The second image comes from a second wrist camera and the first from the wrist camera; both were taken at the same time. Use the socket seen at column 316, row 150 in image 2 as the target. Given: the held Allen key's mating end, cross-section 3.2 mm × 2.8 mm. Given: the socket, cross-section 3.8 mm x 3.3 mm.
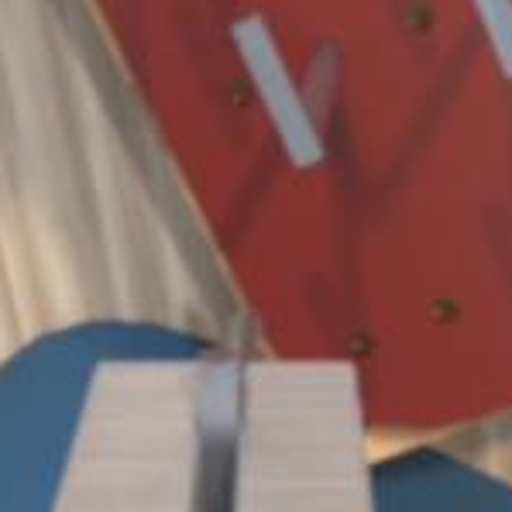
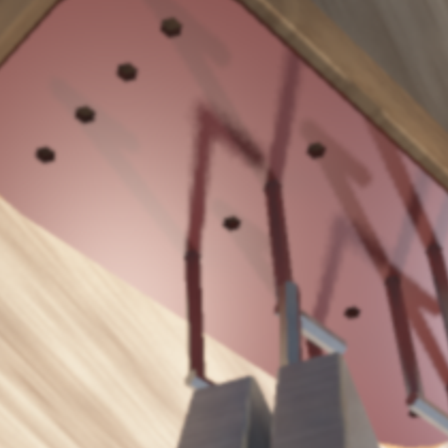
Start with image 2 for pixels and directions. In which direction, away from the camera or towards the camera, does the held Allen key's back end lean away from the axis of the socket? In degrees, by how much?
Away, 0.8°

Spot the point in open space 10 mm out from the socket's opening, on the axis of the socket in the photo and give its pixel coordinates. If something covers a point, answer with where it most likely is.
[321, 185]

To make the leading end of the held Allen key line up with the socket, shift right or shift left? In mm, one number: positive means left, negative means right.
-7

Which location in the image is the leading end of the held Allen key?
[289, 288]

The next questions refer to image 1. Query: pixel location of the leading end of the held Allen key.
[246, 323]

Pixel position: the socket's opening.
[240, 93]

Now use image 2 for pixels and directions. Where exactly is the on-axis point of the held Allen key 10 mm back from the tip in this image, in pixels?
[290, 336]

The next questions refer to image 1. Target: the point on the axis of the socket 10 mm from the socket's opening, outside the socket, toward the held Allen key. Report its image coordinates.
[230, 118]

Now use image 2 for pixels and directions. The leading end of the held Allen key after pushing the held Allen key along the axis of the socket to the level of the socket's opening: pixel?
[268, 116]

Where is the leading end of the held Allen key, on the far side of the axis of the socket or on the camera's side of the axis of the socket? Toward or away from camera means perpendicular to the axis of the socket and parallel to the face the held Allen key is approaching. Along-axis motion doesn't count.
Camera's side

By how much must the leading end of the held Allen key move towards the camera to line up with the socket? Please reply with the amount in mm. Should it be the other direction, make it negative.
-8

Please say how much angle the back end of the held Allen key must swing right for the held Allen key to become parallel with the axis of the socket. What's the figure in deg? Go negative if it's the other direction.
3.5

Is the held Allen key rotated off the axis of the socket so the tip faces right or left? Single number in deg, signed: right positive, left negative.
3.5

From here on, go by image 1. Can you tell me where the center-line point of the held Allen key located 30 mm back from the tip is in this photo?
[228, 470]

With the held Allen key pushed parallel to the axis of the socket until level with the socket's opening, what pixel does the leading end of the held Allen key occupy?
[288, 175]

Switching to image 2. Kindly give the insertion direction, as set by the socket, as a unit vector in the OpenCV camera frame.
[-0.12, -0.75, 0.65]
